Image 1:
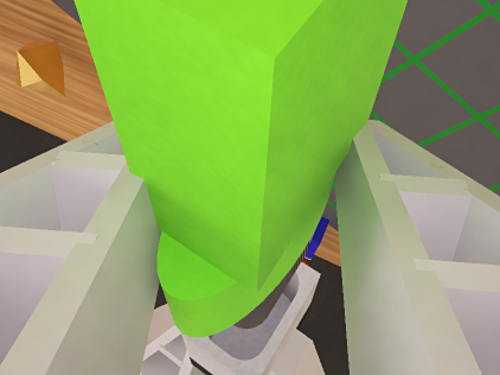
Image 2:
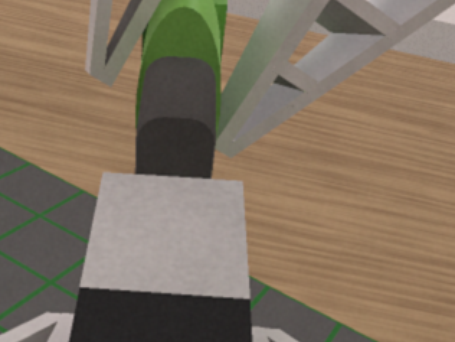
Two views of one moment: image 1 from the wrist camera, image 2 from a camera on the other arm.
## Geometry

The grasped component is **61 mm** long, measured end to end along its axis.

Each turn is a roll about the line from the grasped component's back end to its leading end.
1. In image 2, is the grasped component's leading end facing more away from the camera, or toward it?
Toward
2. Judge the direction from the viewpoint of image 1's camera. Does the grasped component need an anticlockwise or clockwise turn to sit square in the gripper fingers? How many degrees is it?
Anticlockwise, 30 deg
